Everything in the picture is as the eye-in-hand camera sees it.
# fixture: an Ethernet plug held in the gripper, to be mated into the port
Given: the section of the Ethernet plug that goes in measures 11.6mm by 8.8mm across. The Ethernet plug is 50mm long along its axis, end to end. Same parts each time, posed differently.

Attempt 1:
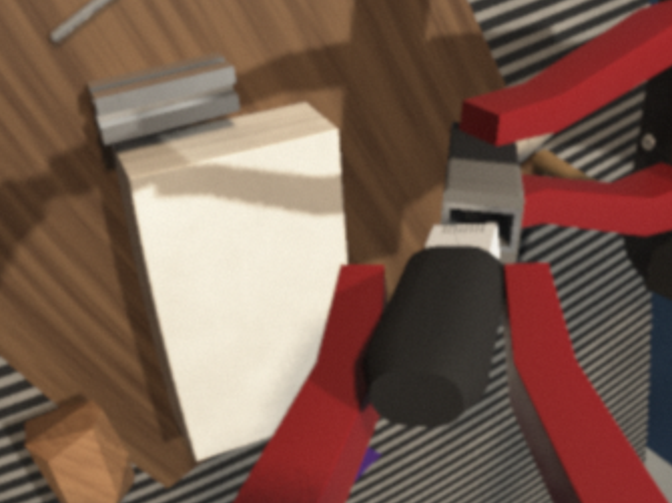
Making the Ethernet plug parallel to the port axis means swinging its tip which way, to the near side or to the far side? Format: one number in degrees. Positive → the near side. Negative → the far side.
1
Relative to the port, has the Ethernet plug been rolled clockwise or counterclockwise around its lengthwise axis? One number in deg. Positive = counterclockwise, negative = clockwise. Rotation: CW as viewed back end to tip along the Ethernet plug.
12
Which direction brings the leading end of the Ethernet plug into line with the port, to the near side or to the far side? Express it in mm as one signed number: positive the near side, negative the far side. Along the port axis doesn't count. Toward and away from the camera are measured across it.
1.2
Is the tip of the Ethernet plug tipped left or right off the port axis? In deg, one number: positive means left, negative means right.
-7
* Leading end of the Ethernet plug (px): (466,240)
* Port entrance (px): (480,227)
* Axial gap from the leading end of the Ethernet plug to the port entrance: 2.9 mm

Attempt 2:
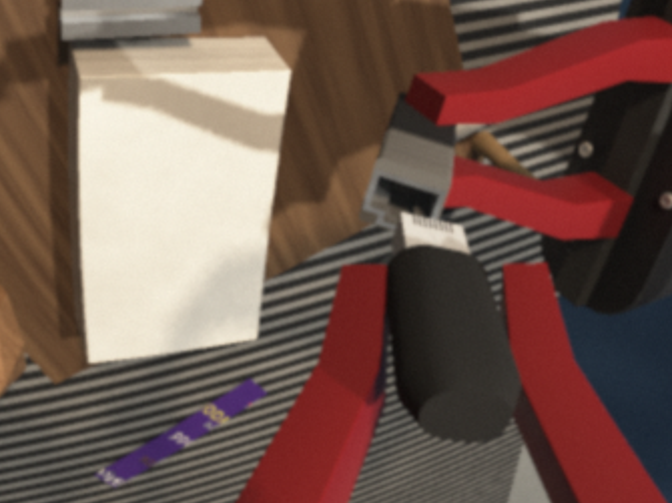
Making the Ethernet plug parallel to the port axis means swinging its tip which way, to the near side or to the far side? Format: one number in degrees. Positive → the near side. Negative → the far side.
-1
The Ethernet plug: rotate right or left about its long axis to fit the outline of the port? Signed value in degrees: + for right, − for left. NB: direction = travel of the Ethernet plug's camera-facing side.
0
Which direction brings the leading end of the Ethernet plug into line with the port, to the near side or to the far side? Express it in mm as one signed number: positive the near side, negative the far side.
1.3
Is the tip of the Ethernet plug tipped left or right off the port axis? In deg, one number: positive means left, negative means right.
10
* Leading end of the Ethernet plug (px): (426,233)
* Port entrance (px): (404,200)
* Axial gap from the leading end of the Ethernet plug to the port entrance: 9.3 mm

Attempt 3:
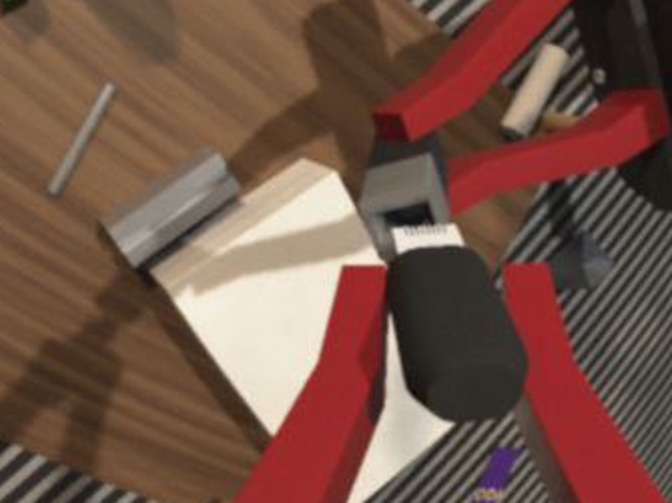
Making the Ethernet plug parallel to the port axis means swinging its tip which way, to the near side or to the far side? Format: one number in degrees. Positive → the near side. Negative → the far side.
3
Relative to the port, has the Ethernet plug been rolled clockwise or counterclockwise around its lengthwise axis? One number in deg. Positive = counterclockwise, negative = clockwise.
-16
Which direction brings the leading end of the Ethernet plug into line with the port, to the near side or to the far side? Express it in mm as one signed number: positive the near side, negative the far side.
-1.8
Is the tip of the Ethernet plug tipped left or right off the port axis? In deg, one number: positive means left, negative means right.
8
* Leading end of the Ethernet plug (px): (424,242)
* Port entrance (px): (404,223)
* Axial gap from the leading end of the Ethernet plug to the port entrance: 11.5 mm

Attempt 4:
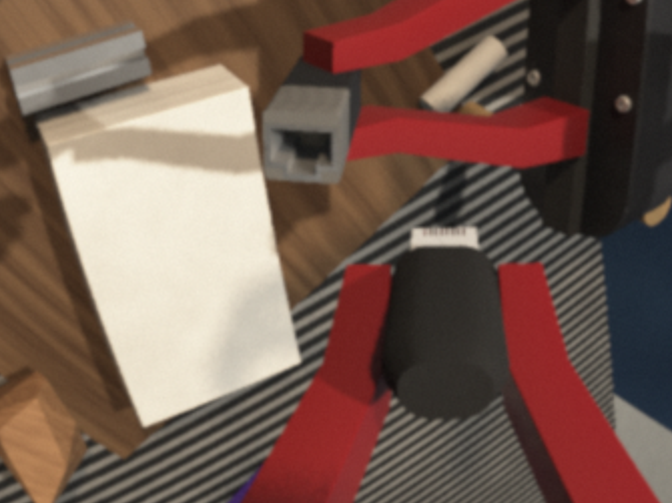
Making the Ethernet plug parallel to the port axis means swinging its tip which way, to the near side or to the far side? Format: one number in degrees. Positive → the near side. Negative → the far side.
5
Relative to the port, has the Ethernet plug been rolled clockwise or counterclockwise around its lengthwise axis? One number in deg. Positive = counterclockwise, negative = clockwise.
3
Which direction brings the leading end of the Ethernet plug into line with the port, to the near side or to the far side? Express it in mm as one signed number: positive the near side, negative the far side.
9.0
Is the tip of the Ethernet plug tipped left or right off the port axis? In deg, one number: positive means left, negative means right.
-1
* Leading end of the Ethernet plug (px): (444,243)
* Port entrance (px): (301,147)
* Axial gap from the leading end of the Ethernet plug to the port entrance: 10.3 mm

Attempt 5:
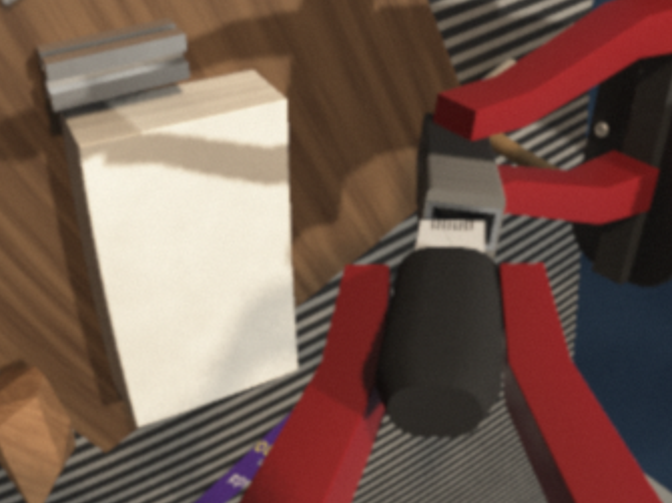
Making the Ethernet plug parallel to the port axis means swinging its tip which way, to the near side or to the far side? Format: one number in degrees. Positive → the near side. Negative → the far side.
1
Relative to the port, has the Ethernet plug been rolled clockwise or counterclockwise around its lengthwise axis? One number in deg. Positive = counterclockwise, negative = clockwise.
9
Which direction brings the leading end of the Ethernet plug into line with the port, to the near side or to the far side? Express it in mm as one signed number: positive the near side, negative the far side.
-1.4
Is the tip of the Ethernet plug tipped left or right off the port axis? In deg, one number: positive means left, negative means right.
-6
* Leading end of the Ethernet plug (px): (452,235)
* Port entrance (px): (461,226)
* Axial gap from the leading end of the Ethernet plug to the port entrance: 5.8 mm

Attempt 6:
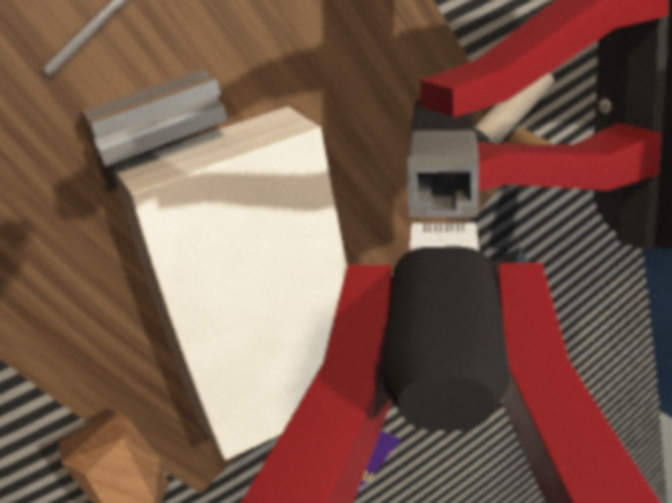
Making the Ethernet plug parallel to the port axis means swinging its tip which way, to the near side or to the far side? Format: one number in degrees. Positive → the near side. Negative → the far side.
0
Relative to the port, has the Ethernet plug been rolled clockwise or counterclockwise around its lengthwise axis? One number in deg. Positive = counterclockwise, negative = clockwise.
0
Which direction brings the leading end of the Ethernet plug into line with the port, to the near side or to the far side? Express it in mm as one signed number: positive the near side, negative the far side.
0.0
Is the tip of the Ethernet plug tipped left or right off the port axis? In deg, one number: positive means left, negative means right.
0
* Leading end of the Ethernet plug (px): (444,238)
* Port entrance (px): (443,186)
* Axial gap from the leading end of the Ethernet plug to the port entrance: 25.1 mm

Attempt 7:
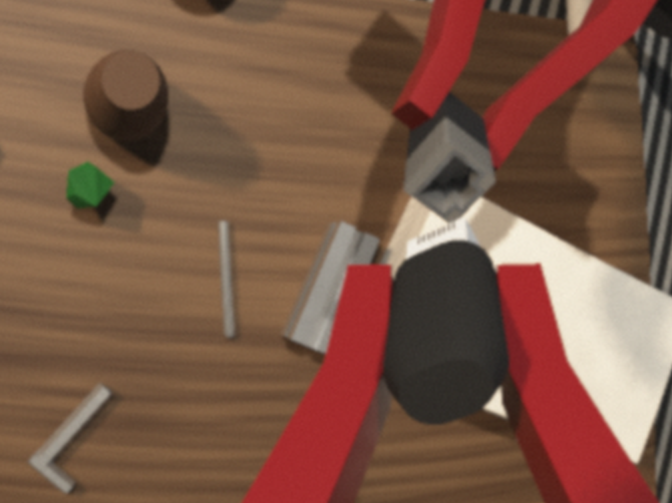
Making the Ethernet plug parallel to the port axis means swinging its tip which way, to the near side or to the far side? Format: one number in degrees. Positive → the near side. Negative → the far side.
4
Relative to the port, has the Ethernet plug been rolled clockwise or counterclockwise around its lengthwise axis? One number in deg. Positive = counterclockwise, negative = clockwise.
-25
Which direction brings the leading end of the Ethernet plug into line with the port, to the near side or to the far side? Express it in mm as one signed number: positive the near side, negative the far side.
0.3
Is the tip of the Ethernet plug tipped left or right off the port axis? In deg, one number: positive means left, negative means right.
0
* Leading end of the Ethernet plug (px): (444,243)
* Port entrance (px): (449,184)
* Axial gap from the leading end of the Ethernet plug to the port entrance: 27.6 mm

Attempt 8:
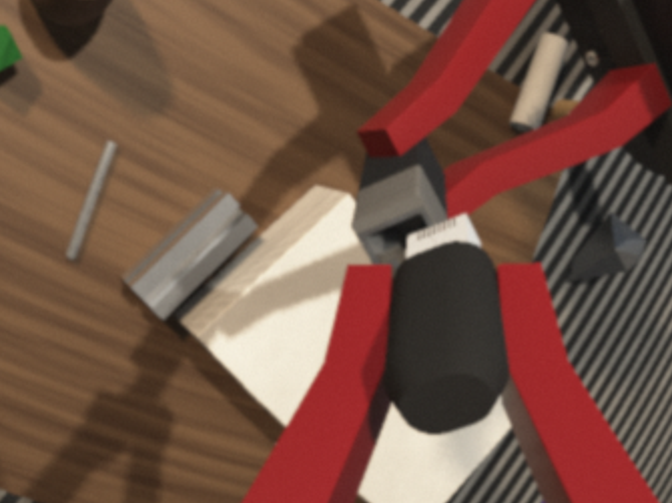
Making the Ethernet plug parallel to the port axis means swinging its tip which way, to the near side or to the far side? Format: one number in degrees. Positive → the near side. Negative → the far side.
-1
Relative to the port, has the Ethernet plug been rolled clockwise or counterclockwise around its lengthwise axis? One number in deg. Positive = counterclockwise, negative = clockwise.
-2
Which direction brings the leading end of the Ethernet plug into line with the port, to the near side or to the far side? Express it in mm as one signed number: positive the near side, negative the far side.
-3.6
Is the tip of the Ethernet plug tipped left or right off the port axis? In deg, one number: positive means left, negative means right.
-1
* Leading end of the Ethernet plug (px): (444,238)
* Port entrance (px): (400,239)
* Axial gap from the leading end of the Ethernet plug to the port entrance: 6.8 mm
